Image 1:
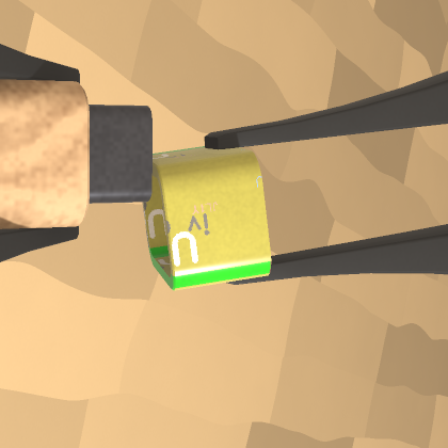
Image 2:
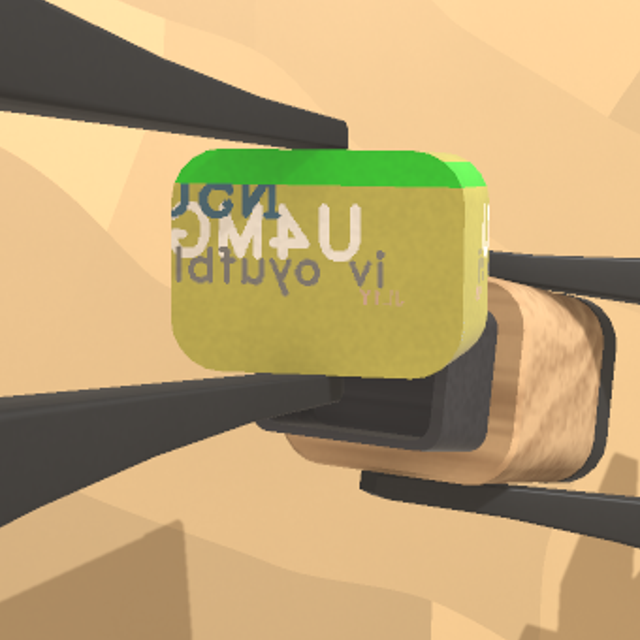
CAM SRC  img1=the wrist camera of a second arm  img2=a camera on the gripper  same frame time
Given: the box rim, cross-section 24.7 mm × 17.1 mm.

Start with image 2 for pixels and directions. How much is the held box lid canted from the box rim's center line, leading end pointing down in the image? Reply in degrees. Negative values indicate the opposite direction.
-7
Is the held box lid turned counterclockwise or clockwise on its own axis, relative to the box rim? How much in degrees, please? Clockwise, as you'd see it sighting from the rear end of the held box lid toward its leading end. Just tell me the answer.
counterclockwise, 3 deg
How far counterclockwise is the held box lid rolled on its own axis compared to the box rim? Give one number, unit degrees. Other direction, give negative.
+3
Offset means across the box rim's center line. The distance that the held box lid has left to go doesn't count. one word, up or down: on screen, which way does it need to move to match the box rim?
down
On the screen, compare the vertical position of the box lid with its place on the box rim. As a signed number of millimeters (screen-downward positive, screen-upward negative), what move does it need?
+12.6 mm
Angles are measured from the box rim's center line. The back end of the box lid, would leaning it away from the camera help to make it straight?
Yes
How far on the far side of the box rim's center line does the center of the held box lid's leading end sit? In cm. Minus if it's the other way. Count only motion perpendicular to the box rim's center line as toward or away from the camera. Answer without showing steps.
-0.09
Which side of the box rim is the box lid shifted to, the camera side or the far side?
The camera side, 0.9 mm.
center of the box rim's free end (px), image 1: (125, 153)
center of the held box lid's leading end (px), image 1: (154, 219)
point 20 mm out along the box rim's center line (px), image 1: (219, 152)
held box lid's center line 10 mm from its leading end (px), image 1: (206, 211)
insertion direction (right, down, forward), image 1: [-0.92, 0.01, -0.39]
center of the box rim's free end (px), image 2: (349, 366)
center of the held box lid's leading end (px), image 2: (353, 253)
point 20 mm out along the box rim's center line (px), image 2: (258, 356)
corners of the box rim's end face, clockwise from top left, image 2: (265, 283), (455, 300), (438, 454), (249, 428)
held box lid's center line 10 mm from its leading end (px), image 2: (332, 258)
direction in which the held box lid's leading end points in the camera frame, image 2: [0.19, -0.06, 0.98]
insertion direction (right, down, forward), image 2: [0.44, 0.10, 0.89]
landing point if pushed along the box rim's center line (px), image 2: (374, 258)
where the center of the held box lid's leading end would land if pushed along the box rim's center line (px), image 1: (128, 220)
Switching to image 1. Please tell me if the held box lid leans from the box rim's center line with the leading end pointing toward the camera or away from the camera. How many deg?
away, 16 deg
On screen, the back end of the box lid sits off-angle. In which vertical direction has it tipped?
Up
